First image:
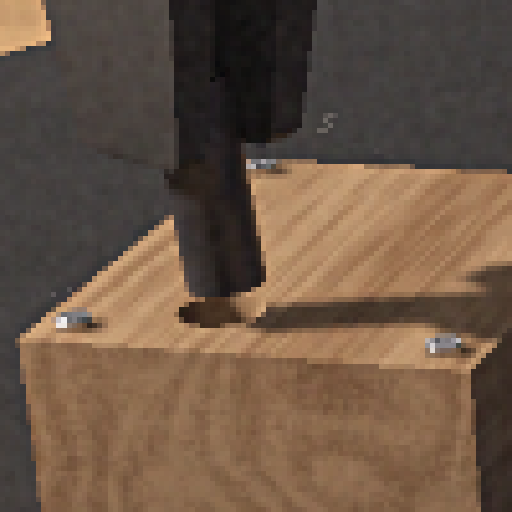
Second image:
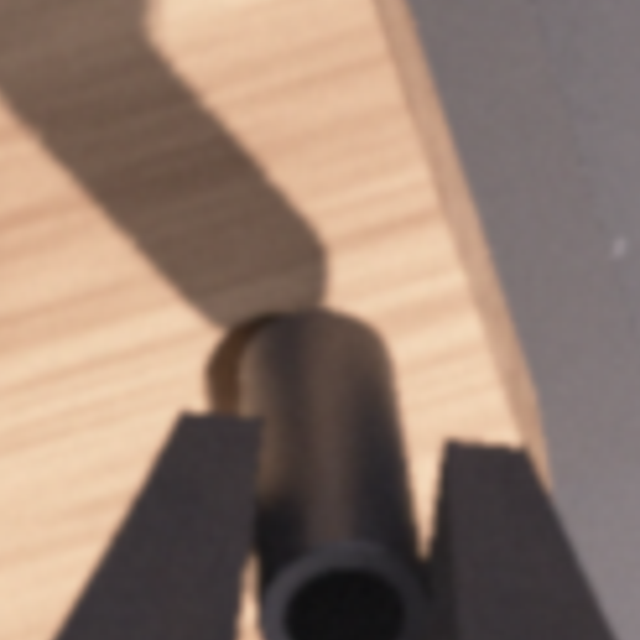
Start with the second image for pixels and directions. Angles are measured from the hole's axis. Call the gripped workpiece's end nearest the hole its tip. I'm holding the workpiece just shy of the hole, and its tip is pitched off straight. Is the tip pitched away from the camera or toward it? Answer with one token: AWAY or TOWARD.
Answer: TOWARD

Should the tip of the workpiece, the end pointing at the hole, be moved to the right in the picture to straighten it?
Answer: Yes

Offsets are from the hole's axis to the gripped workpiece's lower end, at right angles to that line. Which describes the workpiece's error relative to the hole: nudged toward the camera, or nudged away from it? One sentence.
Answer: It's nudged toward the camera.

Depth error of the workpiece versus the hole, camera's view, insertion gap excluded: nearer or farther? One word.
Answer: nearer

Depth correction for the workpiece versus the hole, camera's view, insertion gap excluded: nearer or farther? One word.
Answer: farther

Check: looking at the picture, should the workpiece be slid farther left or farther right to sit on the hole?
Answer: Farther left

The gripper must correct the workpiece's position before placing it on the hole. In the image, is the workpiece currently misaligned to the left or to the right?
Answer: To the right
